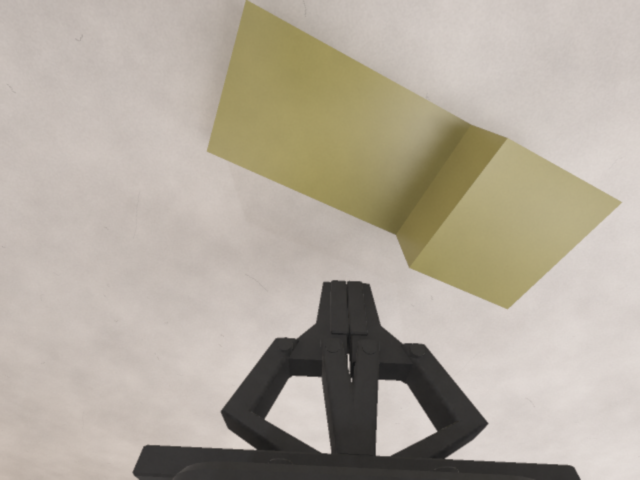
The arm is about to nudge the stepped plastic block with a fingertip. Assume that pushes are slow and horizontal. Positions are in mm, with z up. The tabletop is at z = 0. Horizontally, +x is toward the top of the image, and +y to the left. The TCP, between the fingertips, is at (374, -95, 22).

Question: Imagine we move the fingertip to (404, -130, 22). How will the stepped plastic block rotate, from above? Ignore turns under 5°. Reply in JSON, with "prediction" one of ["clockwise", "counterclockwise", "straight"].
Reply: {"prediction": "counterclockwise"}

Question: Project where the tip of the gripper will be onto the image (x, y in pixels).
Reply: (445, 228)

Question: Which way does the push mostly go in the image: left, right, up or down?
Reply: right

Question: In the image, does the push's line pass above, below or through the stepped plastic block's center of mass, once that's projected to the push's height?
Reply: Below it
